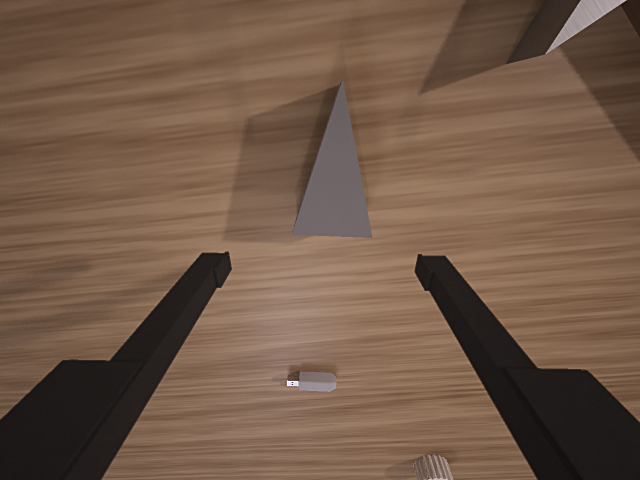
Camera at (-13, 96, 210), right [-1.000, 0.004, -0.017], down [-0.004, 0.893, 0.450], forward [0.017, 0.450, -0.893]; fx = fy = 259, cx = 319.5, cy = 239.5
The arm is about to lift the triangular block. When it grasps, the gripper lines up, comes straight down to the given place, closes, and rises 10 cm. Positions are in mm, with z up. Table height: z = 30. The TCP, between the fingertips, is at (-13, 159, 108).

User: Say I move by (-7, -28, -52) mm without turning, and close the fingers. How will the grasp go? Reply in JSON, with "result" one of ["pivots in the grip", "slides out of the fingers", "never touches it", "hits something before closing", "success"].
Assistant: {"result": "success"}

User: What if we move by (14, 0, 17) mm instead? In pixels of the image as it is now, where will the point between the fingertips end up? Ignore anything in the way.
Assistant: (288, 283)

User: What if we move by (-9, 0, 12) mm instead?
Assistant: (344, 276)
